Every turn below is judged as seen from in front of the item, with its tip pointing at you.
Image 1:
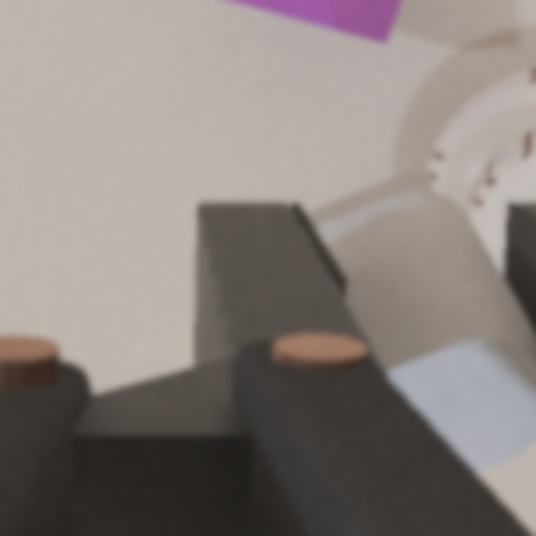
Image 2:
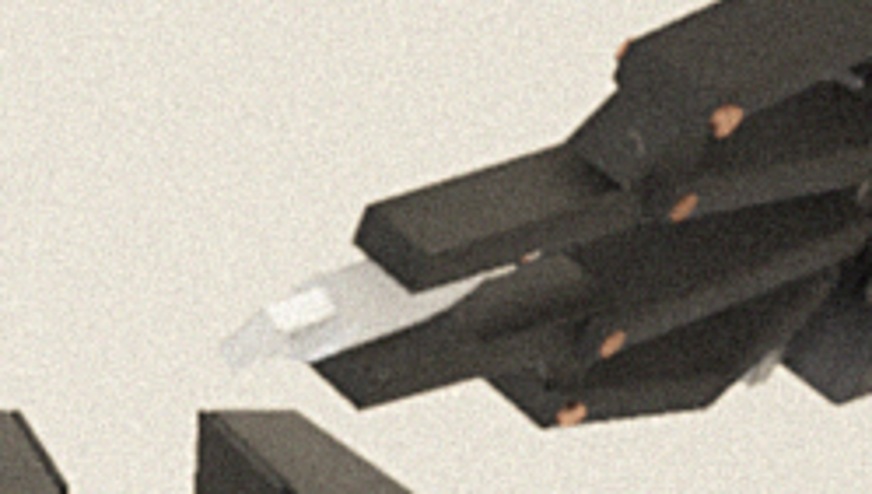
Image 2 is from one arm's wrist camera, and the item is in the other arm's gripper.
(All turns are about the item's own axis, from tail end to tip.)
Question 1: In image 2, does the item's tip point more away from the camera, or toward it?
toward
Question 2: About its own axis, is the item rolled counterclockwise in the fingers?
no
